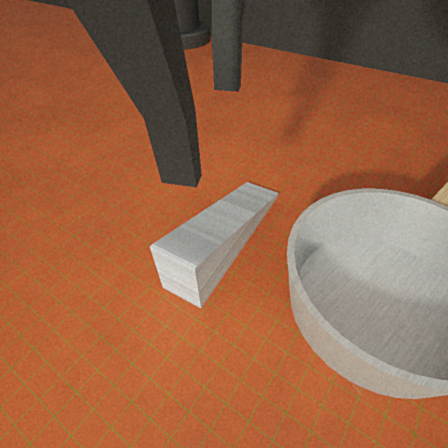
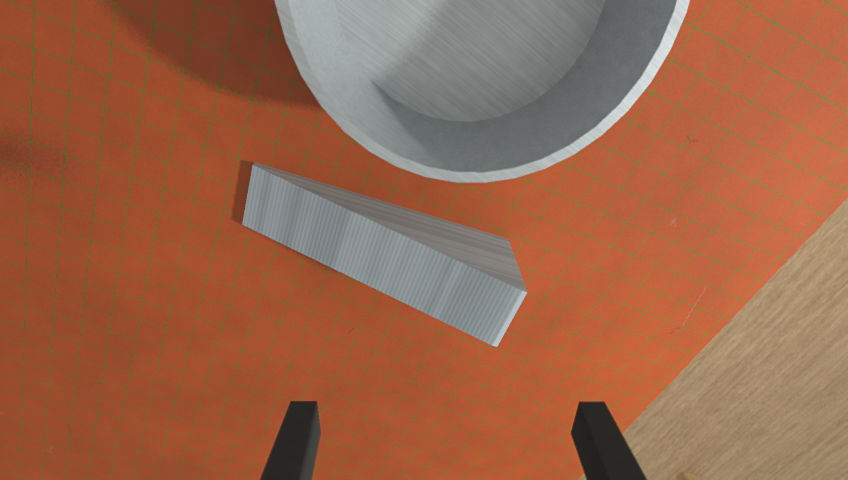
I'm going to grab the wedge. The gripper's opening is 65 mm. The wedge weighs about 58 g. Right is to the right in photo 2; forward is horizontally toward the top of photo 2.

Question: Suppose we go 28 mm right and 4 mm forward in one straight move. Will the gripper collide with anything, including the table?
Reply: No
